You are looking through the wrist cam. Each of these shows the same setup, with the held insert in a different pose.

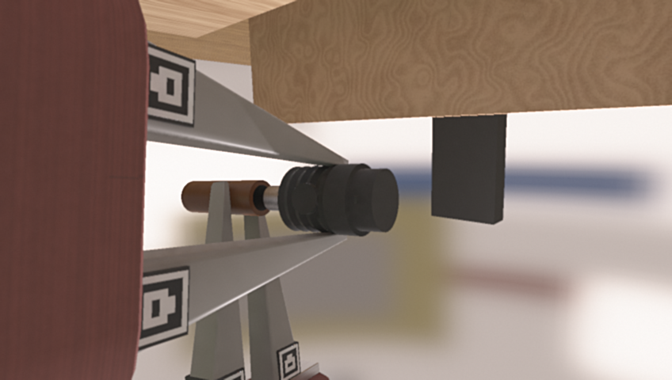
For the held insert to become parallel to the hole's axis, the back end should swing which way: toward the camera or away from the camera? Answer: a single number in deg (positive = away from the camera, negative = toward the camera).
0.0
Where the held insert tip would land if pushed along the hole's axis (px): (262, 197)
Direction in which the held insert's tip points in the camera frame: [-0.85, 0.00, 0.53]

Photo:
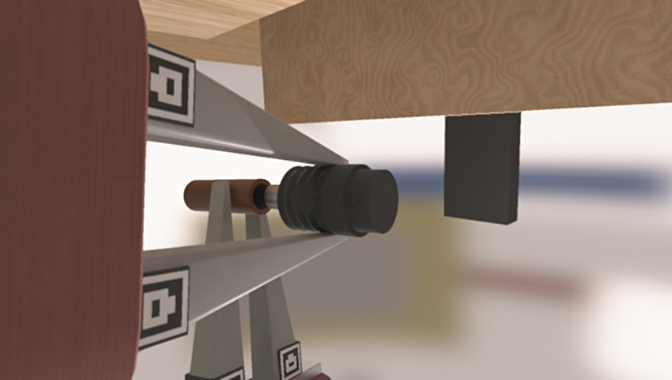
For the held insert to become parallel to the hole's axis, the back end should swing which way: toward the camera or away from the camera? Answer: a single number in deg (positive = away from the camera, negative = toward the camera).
-0.2
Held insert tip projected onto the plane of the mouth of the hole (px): (264, 196)
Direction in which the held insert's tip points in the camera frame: [-0.83, -0.02, 0.55]

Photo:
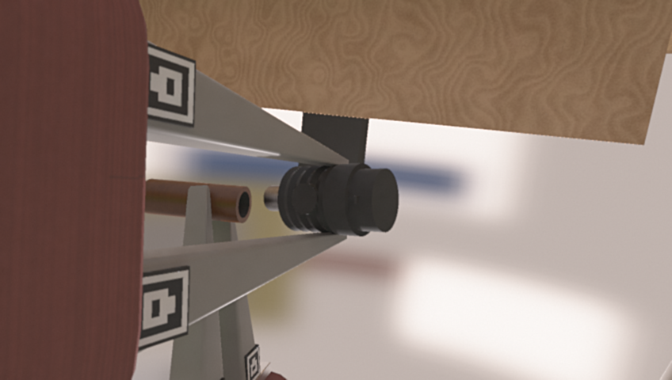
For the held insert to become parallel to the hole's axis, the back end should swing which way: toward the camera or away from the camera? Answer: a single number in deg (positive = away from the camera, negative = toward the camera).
21.4
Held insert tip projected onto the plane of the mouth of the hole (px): (247, 195)
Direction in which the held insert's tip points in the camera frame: [-0.85, 0.00, 0.53]

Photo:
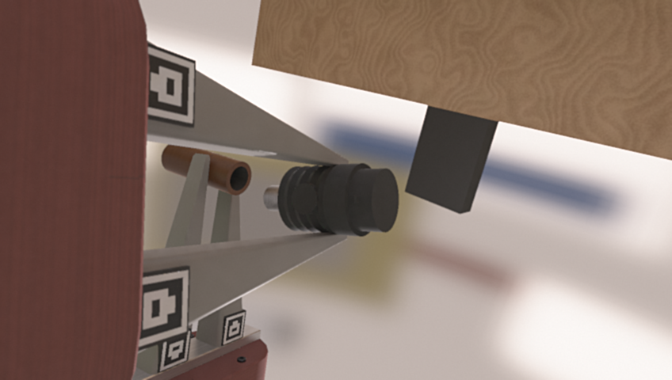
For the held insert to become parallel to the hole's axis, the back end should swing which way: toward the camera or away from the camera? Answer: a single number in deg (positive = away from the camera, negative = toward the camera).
6.3
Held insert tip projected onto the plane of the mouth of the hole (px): (235, 185)
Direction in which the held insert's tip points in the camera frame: [-0.85, 0.00, 0.53]

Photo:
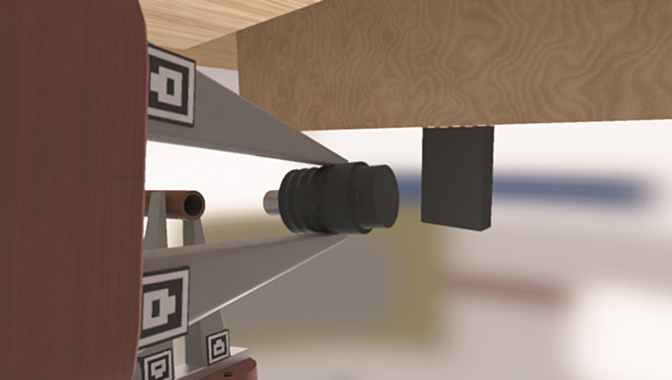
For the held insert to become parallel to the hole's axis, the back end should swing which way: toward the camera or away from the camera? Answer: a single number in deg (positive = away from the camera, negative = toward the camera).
-1.3
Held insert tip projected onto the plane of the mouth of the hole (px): (184, 200)
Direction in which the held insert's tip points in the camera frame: [-0.86, 0.06, 0.50]

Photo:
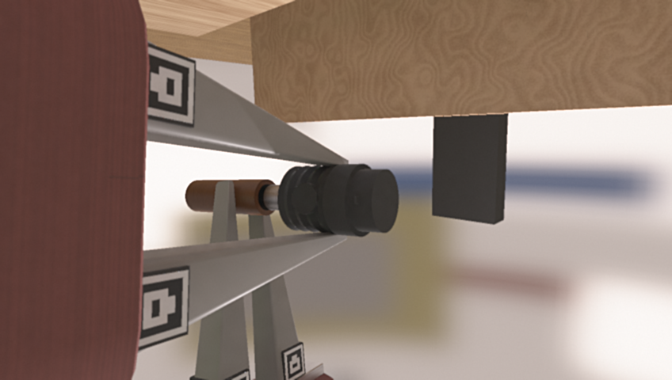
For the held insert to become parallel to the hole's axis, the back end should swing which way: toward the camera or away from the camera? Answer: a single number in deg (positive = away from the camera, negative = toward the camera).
0.0
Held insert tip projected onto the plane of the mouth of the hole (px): (267, 197)
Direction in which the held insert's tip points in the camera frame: [-0.85, -0.01, 0.53]

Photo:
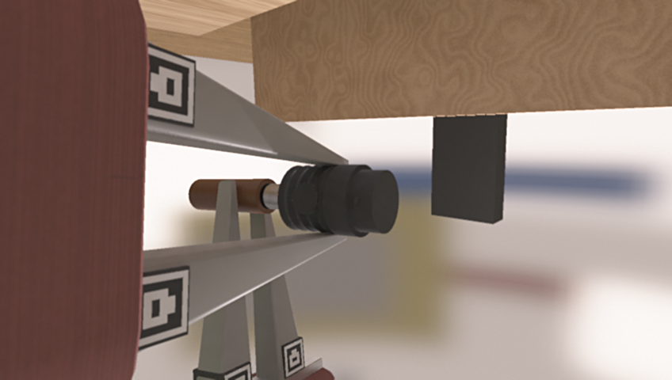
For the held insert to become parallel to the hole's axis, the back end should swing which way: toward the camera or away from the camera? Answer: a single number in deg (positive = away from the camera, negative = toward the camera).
-0.1
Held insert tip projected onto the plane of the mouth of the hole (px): (261, 196)
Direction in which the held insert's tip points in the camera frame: [-0.85, -0.03, 0.53]
